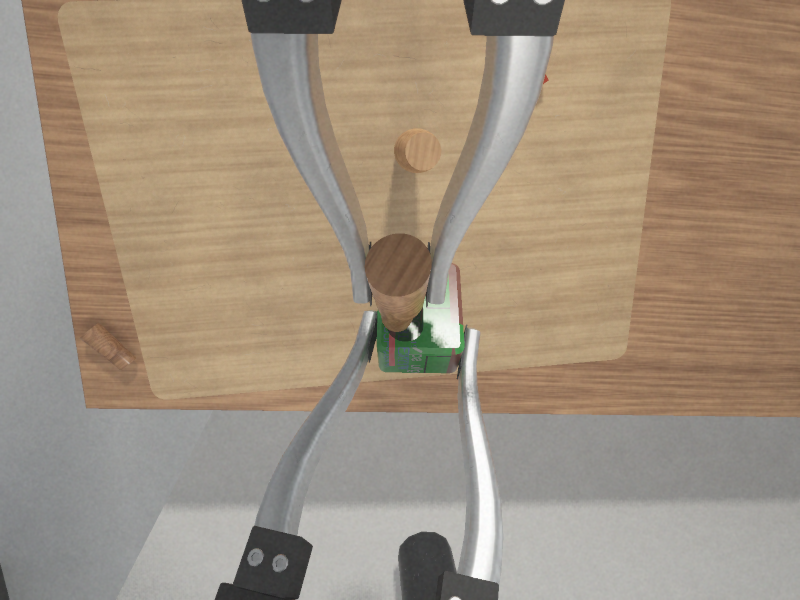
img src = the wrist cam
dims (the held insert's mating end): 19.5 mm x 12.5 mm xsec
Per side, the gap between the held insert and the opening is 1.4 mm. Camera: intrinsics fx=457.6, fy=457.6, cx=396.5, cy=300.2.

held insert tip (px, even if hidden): [400, 310]
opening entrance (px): [405, 316]
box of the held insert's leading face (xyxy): [382, 290, 418, 331]
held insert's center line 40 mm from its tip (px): [398, 273]
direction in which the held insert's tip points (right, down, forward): [0.03, 0.32, 0.95]
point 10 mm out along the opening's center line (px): [405, 305]
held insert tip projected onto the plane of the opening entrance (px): [400, 312]

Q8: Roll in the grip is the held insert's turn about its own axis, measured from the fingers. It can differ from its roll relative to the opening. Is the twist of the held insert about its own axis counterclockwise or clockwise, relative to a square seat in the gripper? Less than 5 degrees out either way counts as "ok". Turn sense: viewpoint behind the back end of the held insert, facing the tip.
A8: clockwise

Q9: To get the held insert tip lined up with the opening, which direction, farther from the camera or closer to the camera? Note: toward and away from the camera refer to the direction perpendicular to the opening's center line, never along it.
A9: closer

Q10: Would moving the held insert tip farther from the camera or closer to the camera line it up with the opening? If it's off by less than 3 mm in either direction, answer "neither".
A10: neither

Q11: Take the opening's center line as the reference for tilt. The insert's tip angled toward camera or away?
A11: away

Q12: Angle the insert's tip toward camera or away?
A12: toward

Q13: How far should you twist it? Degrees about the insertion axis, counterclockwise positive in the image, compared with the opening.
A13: +27.8

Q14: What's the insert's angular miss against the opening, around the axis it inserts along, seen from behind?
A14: 27.8 degrees clockwise
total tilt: 9.4 degrees
